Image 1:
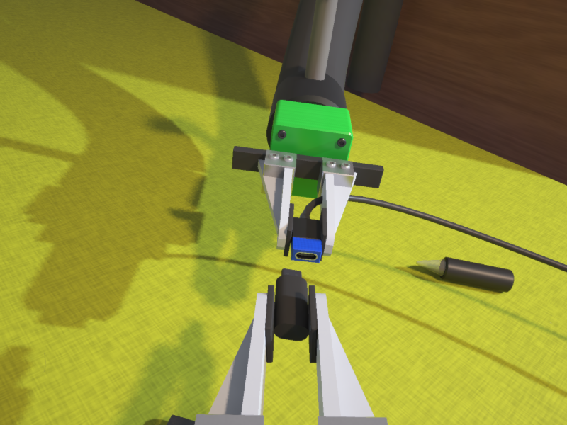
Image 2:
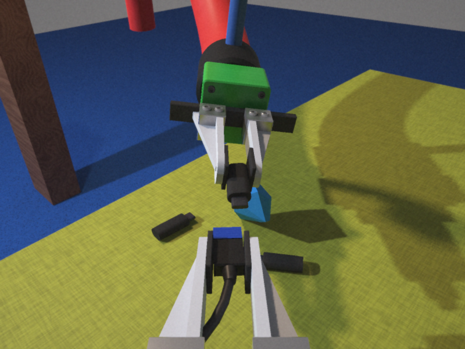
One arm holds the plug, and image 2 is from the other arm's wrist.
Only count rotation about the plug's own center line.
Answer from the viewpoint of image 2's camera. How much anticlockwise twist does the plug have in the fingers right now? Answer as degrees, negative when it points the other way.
11
